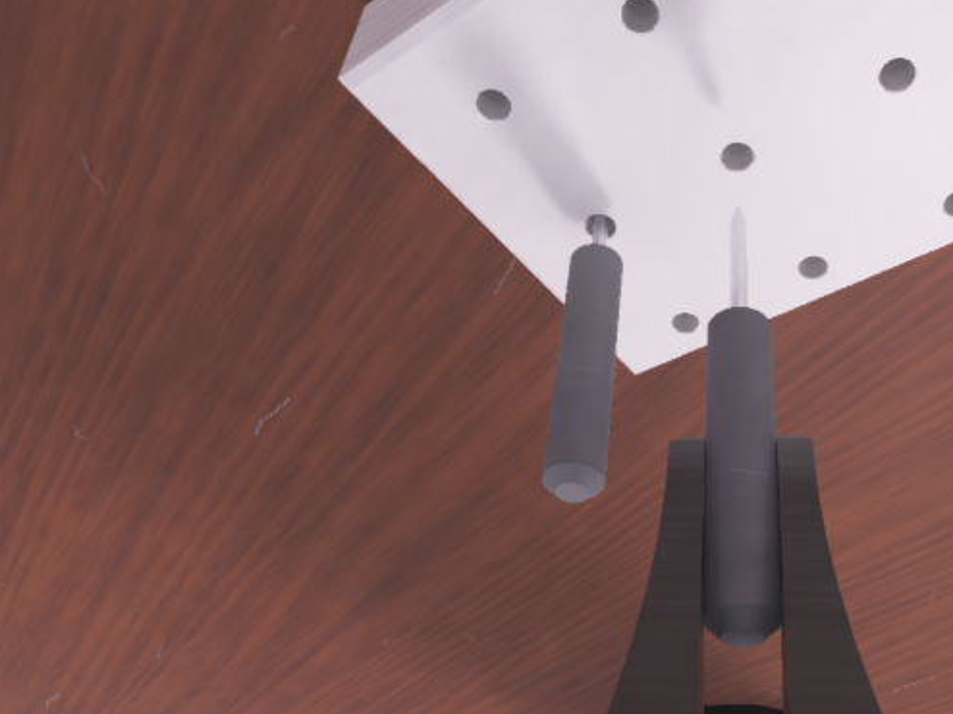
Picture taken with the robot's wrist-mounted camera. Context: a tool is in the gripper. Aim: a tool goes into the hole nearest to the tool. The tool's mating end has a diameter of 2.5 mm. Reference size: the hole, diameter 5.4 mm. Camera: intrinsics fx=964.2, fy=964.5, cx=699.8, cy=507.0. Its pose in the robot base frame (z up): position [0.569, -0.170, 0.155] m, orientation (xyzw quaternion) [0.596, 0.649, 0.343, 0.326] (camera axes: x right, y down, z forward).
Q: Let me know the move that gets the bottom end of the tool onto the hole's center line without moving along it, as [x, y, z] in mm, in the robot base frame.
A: [1.1, 0.1, 0.0]
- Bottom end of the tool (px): [738, 206]
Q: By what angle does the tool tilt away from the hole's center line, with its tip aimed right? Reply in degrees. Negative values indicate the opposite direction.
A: 0
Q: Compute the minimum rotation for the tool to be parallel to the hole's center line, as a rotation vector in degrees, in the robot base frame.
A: [0, 0, 0]
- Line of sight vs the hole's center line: 37 degrees
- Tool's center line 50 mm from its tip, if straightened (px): [740, 473]
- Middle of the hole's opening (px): [737, 157]
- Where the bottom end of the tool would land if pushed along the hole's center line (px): [737, 151]
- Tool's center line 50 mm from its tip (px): [740, 473]
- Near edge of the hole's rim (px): [737, 143]
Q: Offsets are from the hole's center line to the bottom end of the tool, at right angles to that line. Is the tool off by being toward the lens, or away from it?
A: Toward the lens, 1.1 mm.
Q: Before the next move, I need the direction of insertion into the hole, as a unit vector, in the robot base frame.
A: [0.00, 0.00, -1.00]
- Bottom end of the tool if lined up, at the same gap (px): [737, 212]
